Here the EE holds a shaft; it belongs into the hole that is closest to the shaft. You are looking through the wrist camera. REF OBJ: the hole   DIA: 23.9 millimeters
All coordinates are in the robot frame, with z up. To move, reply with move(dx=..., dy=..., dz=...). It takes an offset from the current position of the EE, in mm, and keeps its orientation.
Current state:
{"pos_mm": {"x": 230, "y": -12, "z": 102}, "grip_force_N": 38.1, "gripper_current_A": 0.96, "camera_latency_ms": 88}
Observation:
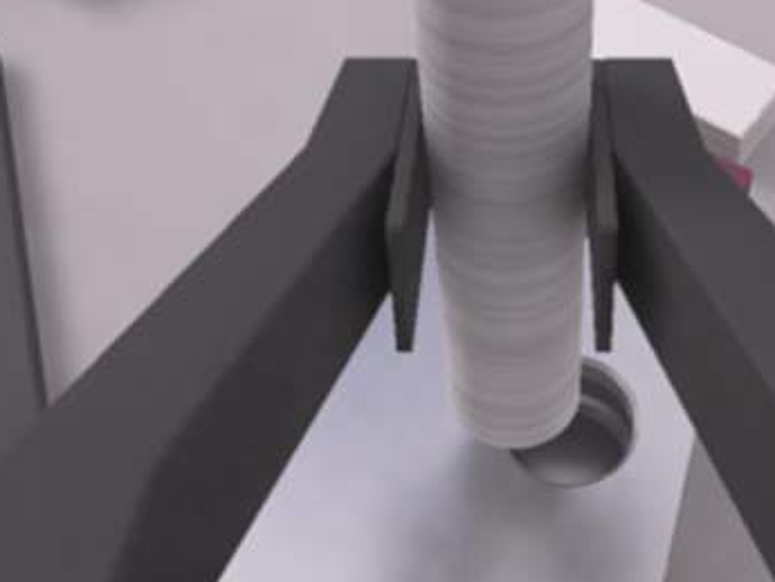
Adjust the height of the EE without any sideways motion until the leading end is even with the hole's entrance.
move(dx=0, dy=0, dz=-14)
